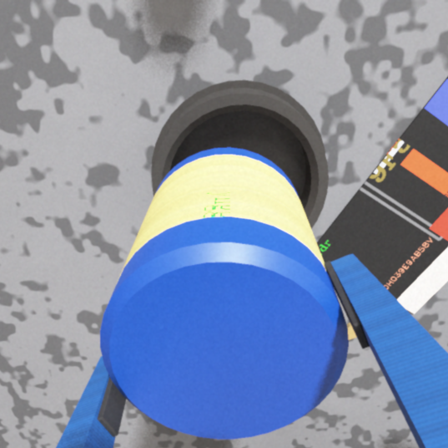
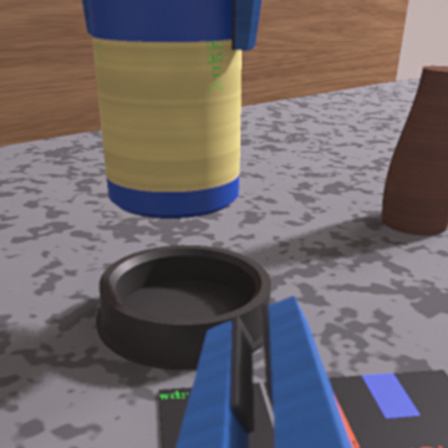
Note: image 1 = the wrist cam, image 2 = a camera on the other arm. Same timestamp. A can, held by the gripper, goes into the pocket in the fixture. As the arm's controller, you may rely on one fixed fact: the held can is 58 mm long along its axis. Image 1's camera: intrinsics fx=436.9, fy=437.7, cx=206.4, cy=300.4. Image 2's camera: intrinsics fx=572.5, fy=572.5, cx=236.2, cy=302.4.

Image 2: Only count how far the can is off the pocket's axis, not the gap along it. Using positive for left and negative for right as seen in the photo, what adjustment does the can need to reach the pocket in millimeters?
-3.3 mm
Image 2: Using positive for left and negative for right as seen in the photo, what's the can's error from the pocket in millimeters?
+3.3 mm
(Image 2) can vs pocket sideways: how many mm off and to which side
3.3 mm, left
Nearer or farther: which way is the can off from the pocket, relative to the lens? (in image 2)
Farther
